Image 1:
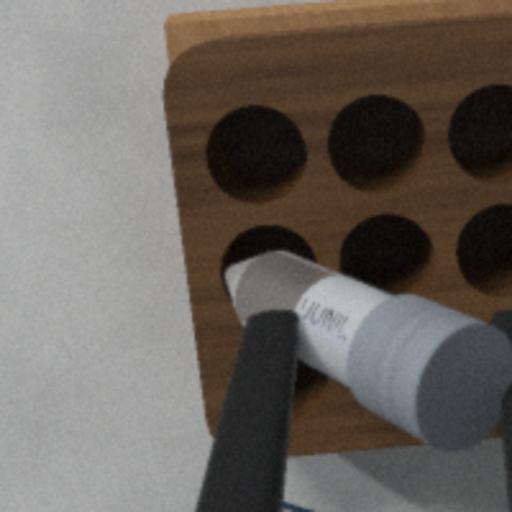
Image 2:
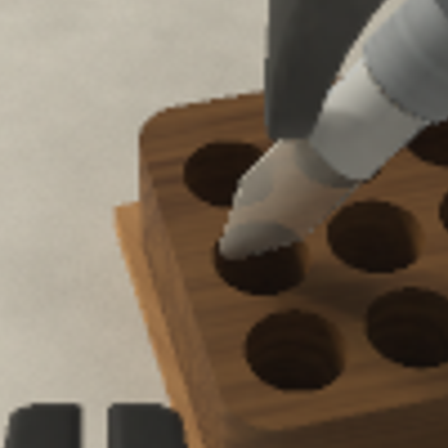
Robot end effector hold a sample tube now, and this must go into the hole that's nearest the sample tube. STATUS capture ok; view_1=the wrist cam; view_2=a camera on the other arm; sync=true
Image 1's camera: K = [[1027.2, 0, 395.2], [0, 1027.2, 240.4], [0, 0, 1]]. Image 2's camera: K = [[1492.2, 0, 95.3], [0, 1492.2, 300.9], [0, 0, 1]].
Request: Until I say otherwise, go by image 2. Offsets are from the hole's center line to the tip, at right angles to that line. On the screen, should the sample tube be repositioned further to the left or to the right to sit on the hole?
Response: It should be repositioned further to the right.
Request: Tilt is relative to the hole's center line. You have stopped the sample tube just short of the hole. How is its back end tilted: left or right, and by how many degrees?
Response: Right, 34°
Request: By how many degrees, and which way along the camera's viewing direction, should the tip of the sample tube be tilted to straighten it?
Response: 7° away from the camera
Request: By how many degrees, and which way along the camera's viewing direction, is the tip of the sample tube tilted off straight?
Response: 7° toward the camera
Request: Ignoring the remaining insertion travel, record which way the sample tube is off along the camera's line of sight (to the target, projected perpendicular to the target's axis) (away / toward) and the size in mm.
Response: Toward, 1.0 mm
